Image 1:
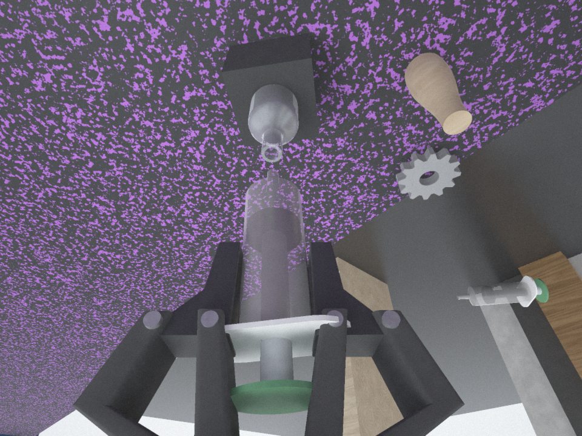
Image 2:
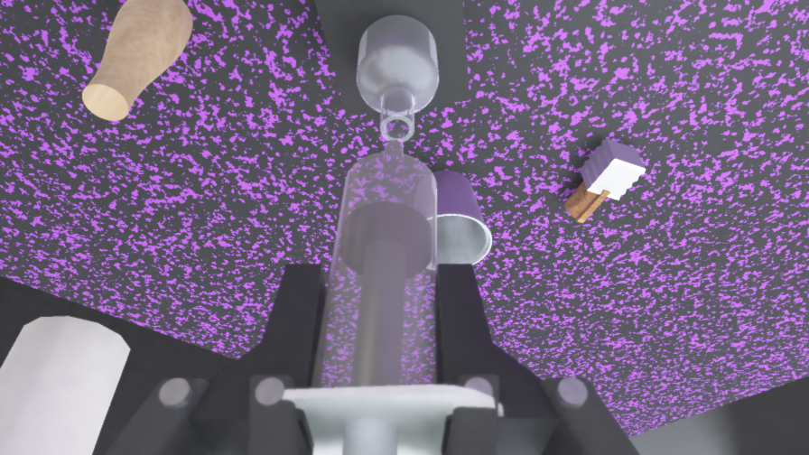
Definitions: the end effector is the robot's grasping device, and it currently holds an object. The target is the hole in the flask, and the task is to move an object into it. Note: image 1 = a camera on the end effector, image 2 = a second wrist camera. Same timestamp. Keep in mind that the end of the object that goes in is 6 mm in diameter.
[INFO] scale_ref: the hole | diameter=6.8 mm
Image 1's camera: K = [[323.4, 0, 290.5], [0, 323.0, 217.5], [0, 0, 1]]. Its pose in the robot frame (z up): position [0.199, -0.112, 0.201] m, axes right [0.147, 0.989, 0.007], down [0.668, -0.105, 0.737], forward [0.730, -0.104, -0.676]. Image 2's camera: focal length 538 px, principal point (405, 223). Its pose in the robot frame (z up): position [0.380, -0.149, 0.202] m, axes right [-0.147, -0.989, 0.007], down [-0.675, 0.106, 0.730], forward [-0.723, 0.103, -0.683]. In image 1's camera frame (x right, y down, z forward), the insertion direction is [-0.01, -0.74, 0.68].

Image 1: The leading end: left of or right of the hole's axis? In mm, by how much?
Right, 0.9 mm

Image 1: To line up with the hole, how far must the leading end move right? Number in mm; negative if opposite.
-0.9

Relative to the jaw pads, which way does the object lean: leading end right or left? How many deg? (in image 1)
Left, 2 degrees

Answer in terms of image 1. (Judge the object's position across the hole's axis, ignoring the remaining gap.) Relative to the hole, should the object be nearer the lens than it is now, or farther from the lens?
Nearer

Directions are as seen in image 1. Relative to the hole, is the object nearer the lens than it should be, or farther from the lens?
Farther

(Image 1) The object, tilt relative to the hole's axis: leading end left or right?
Left
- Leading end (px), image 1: (272, 173)
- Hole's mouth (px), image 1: (271, 153)
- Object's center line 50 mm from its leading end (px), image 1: (274, 267)
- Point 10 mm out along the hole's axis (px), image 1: (271, 167)
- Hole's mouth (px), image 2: (397, 129)
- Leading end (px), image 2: (394, 146)
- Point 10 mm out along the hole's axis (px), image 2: (397, 151)
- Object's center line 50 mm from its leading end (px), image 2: (381, 301)
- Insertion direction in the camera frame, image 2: [-0.01, -0.73, 0.68]
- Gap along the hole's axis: 10.9 mm
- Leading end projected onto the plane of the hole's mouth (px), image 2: (394, 122)
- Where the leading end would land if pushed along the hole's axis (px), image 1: (273, 158)

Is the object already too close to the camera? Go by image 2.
Yes

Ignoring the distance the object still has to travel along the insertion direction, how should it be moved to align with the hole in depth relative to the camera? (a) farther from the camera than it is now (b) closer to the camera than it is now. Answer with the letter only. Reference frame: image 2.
a
